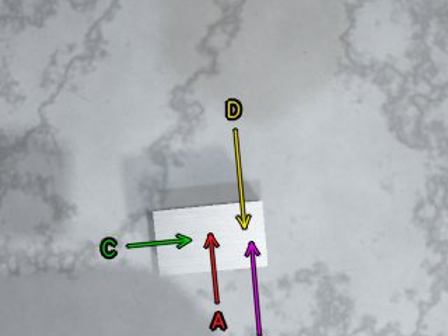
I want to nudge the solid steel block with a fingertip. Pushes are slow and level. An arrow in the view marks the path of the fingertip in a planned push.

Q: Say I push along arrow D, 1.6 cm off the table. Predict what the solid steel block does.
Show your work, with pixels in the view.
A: The push goes from [235, 129] to [244, 227].
In the view, it goes mostly down.
The center of mass is at [211, 236].
The push's line passes right of the center of mass.
Pushing down, right of the center of mass, turns it clockwise.
Answer: It slides, and turns clockwise by about 30° (seen from above).
